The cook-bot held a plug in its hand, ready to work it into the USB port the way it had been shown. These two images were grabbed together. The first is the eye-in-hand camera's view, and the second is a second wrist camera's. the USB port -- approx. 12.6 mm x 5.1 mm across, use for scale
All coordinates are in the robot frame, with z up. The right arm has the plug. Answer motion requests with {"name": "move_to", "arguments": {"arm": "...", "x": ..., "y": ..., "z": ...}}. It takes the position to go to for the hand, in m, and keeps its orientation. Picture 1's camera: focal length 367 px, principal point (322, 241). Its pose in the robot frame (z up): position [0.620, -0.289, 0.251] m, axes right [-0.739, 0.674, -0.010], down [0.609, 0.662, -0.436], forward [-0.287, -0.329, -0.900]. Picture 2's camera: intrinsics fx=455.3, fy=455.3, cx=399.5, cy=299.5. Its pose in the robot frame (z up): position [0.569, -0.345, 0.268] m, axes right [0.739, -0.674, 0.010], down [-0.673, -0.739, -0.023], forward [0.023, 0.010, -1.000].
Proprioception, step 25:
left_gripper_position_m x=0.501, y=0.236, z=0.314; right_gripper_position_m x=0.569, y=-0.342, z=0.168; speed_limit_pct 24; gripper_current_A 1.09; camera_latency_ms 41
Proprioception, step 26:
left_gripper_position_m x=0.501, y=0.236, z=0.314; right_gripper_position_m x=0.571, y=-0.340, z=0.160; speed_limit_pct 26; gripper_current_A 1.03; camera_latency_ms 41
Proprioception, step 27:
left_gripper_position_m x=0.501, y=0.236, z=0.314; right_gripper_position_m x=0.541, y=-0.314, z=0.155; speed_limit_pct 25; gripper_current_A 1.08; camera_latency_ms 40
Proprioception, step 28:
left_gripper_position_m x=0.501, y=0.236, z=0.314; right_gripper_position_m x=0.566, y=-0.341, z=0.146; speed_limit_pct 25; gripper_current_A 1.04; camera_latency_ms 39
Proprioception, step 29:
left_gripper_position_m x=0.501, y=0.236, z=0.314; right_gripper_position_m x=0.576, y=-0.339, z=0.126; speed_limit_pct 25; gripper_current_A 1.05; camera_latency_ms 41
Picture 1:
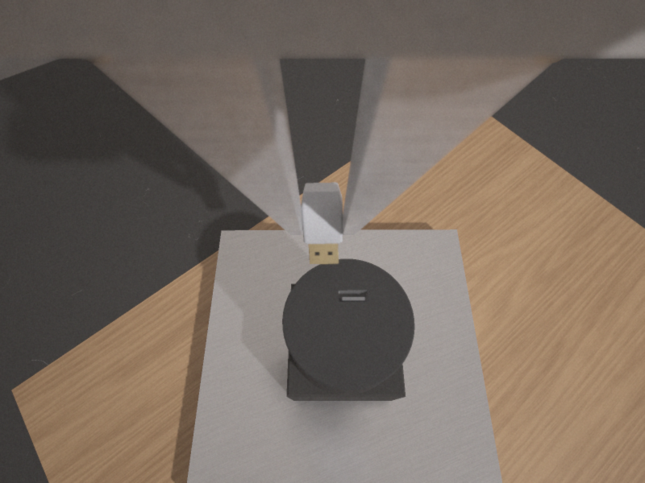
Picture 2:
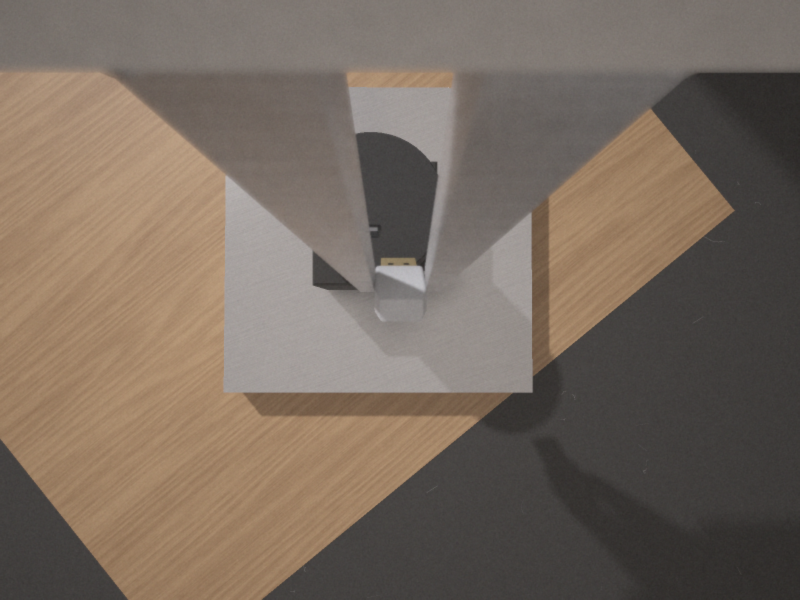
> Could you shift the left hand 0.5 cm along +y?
{"name": "move_to", "arguments": {"arm": "left", "x": 0.501, "y": 0.241, "z": 0.314}}
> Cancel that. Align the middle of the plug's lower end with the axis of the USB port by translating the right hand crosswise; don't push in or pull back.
{"name": "move_to", "arguments": {"arm": "right", "x": 0.575, "y": -0.321, "z": 0.126}}
